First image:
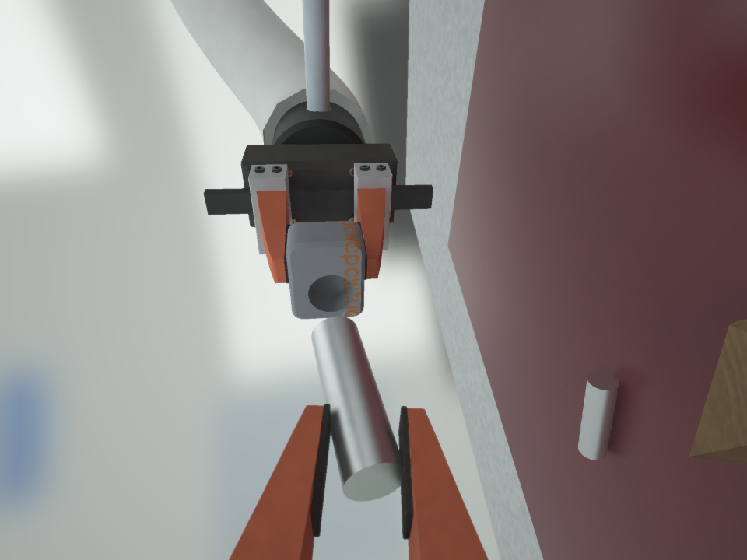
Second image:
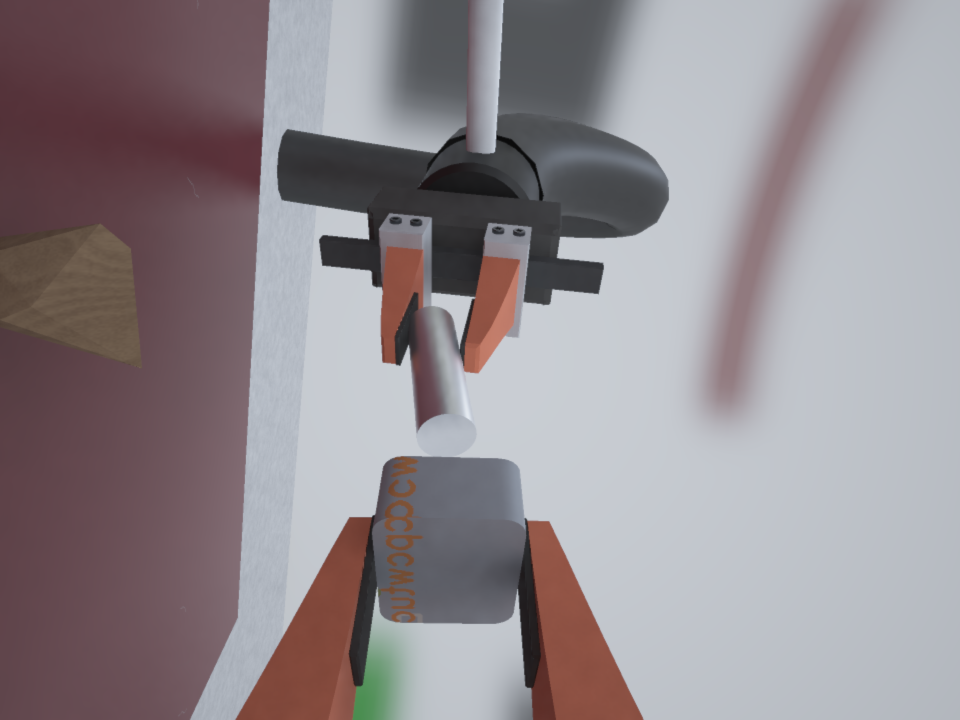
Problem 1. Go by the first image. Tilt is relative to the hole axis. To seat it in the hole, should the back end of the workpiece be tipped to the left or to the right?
left
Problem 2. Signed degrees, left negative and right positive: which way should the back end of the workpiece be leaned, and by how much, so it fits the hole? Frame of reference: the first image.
-8°
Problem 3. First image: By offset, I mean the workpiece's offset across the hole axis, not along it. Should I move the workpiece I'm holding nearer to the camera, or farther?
I should move it farther.
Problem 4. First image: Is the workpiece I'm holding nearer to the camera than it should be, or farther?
It's nearer than it should be.
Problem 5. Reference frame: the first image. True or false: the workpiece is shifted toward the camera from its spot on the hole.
True
